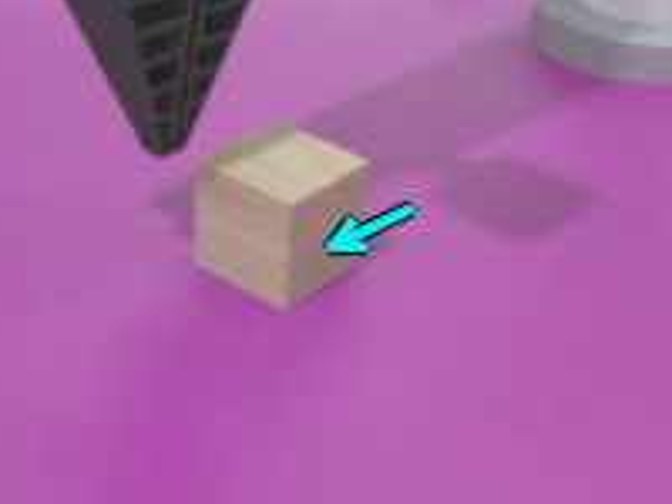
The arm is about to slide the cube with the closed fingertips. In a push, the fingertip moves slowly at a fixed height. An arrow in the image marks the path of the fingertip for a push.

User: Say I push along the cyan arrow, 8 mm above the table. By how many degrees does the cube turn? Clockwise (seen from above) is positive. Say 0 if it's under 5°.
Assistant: 28
